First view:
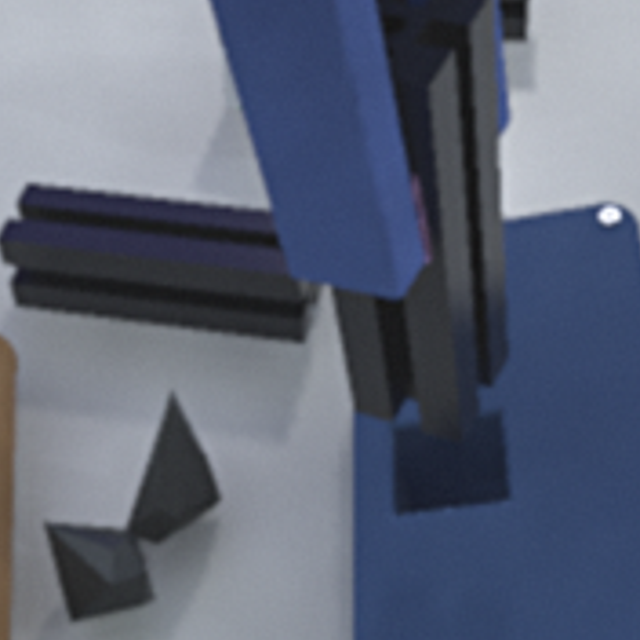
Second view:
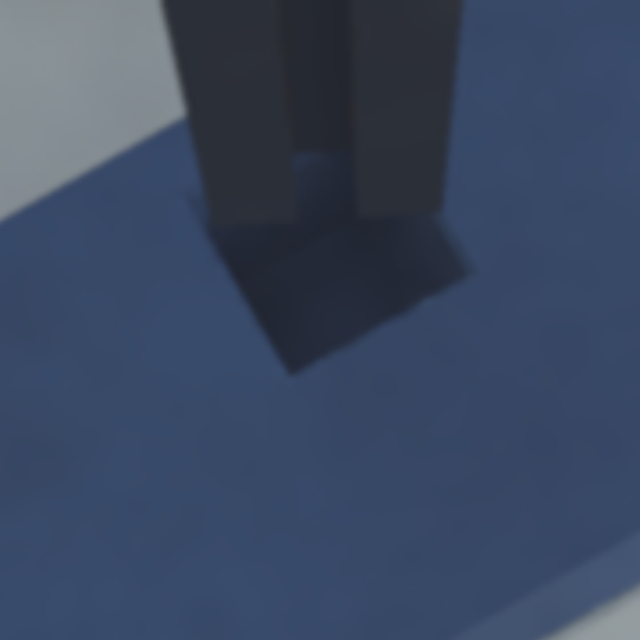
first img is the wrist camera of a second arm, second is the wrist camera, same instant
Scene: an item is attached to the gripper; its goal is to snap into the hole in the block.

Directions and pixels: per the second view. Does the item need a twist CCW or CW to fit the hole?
It needs a 27° twist CCW.
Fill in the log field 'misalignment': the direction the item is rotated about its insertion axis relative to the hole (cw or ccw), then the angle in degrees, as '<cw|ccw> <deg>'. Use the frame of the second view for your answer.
cw 27
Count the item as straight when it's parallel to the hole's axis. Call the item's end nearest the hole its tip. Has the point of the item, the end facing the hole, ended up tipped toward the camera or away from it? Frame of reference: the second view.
Away from it
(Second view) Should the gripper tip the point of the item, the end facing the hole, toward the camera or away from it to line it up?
Toward the camera
